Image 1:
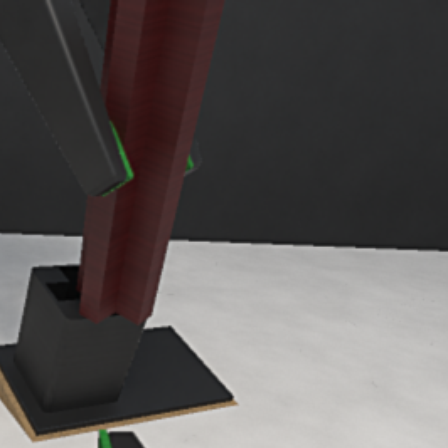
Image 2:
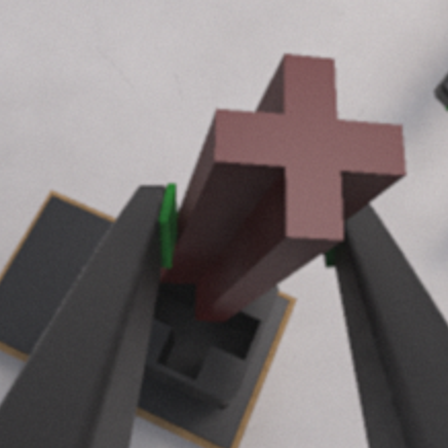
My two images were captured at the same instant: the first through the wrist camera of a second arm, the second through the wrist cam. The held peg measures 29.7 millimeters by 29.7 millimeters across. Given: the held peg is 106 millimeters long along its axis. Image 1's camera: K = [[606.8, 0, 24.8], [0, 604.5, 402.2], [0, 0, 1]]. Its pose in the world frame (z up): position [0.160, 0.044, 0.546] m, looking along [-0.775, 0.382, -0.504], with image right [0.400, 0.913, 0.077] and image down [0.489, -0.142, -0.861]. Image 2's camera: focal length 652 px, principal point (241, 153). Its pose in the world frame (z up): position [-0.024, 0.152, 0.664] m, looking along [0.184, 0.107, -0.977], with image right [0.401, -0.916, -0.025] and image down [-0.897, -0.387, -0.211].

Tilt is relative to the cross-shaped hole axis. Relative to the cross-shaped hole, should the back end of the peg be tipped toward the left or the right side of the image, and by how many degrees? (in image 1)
Toward the right side, 6 degrees
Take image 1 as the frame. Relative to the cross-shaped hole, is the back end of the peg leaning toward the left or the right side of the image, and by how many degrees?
Toward the left side, 6 degrees
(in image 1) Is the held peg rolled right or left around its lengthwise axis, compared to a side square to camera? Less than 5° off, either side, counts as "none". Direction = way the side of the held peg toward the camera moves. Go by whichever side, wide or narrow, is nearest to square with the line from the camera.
left
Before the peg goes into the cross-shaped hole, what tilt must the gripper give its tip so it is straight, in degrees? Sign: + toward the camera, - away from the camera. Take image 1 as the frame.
+4°
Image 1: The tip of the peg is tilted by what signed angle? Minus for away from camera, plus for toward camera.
-4°
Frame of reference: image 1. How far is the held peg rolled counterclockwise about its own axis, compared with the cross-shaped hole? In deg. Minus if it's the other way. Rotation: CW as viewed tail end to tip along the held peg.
+23
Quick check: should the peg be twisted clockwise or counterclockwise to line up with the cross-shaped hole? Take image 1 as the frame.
clockwise
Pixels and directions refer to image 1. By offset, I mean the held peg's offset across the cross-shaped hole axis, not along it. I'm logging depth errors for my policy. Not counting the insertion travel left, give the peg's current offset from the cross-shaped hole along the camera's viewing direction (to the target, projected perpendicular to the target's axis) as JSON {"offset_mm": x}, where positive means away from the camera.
{"offset_mm": -9}
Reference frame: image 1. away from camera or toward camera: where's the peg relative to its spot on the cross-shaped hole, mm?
toward camera, 9 mm
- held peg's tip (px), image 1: (113, 302)
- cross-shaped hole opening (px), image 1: (90, 289)
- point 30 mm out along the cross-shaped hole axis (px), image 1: (109, 217)
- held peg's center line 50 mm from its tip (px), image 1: (135, 174)
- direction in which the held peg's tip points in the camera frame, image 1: [-0.04, 0.70, 0.71]
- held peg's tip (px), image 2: (210, 270)
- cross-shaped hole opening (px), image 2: (200, 316)
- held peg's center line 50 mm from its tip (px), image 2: (242, 230)
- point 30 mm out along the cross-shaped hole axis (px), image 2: (202, 295)
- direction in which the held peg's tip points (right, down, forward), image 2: [-0.19, 0.35, 0.92]
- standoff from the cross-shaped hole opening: 2 mm
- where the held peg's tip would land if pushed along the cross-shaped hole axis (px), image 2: (210, 272)
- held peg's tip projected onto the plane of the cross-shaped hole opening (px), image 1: (111, 307)
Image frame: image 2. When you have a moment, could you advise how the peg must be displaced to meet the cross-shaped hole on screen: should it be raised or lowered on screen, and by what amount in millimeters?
Lowered, 13 mm
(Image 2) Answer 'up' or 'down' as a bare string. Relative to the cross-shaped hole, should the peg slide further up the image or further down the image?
down
